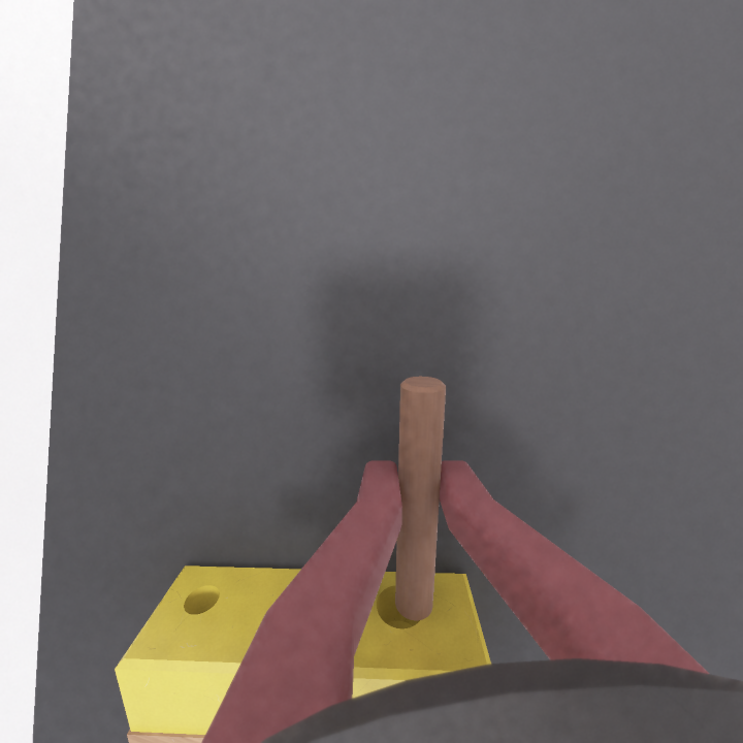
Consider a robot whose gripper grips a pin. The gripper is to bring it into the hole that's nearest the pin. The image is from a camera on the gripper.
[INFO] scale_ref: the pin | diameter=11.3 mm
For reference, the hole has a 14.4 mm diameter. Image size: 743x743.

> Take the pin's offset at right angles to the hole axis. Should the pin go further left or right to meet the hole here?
left
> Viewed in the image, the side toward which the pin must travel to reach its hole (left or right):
Left
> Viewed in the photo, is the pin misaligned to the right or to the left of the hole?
Right
